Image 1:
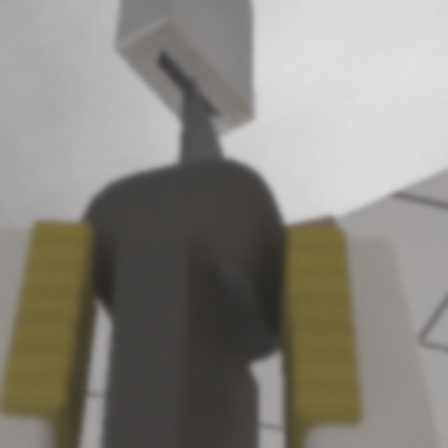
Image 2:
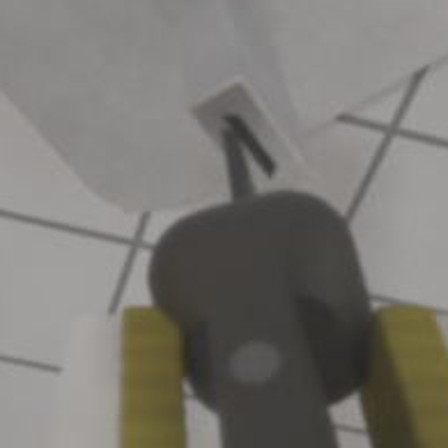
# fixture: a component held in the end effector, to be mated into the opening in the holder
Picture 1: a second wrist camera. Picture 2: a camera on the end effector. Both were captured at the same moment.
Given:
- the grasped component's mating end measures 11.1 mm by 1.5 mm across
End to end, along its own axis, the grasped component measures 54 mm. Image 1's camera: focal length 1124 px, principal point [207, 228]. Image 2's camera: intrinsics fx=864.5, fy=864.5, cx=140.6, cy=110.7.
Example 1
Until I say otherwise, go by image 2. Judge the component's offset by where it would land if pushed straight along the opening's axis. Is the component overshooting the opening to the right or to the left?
left
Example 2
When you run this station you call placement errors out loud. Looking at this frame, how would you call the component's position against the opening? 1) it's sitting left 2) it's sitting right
1
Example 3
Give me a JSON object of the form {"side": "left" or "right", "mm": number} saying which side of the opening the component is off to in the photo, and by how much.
{"side": "left", "mm": 2}
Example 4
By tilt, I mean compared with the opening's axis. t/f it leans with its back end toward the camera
false
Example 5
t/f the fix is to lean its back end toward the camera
true
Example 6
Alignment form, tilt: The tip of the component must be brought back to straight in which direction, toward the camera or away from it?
The tip must be brought back 2° away from the camera.
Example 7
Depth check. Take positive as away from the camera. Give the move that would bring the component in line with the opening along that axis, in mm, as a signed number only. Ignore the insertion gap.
+1
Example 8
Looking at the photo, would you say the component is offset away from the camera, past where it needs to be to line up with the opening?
No
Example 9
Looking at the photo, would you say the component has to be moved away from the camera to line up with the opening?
Yes
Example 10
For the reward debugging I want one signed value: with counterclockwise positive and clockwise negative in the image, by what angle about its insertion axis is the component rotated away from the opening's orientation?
-17°
